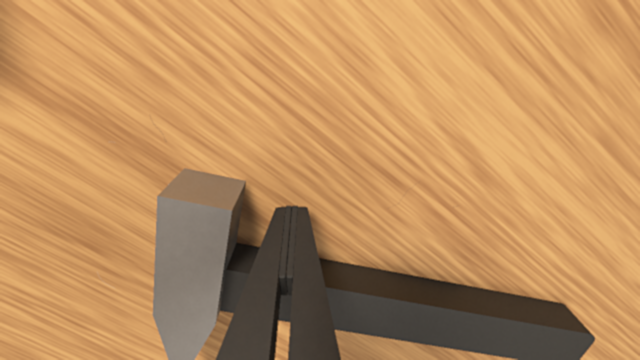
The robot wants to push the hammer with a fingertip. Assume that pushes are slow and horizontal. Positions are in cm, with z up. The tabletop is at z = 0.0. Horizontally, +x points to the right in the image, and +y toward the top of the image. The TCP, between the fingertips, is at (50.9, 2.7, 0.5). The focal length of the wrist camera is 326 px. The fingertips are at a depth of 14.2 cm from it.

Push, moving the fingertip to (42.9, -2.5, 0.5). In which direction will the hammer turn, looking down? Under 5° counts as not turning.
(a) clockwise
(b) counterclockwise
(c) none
b
